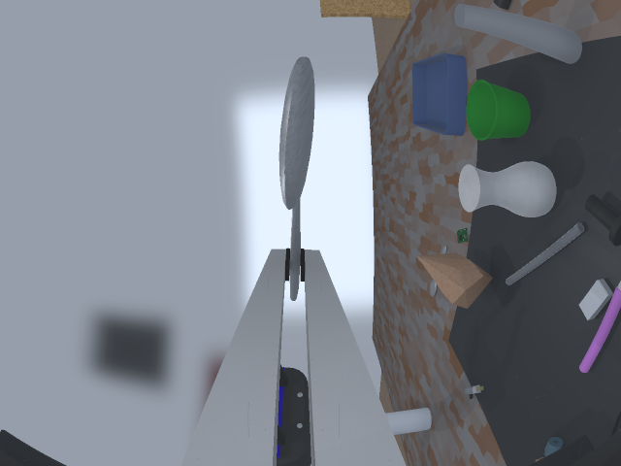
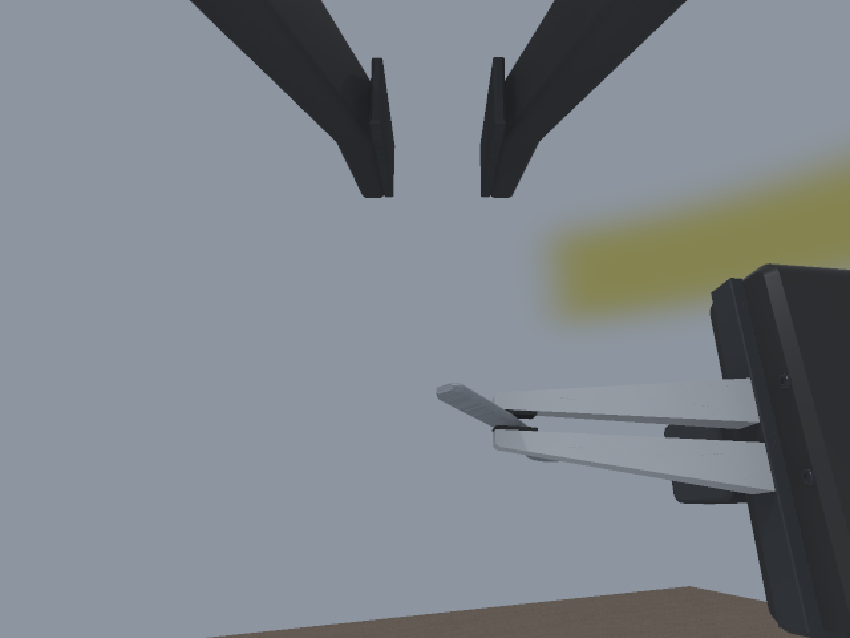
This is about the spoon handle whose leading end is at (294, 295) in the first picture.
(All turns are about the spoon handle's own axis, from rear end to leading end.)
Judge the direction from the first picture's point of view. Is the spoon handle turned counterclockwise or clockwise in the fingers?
Clockwise
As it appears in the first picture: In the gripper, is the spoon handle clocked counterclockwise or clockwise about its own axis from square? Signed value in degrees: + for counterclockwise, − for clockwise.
-10
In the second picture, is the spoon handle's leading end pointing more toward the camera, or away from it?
Toward
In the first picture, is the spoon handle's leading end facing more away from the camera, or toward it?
Away
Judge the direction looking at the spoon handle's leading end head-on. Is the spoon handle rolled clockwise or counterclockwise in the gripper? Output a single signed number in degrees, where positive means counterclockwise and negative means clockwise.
10
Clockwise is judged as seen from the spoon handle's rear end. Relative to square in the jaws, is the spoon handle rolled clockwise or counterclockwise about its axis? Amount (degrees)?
Clockwise, 10°
